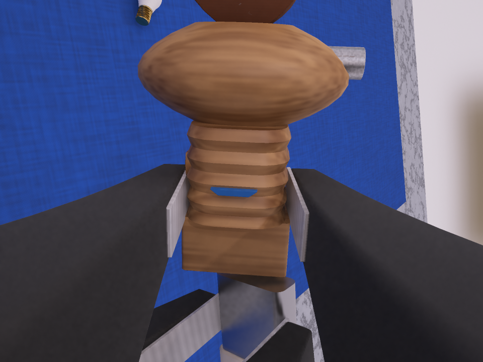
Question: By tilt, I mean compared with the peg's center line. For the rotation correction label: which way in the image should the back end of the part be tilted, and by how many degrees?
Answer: Left, 5.3°

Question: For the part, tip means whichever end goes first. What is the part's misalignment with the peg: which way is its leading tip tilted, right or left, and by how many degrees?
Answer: Left, 5.3 degrees

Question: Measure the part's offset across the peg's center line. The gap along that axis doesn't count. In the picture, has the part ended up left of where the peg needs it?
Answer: Yes

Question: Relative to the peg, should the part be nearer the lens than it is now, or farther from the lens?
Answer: Nearer

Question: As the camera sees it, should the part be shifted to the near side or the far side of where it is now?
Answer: the near side

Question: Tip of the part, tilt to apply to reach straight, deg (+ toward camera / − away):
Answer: 5.1°

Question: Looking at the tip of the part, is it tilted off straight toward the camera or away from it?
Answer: Away

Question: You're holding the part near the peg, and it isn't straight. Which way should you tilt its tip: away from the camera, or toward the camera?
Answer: toward

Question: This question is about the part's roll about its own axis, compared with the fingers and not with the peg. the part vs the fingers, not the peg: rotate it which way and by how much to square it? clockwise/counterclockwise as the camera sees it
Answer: counterclockwise, 4.6°

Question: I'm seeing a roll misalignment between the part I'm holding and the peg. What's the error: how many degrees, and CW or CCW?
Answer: 34.8° CCW

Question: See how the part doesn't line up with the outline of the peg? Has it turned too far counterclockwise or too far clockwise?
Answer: counterclockwise
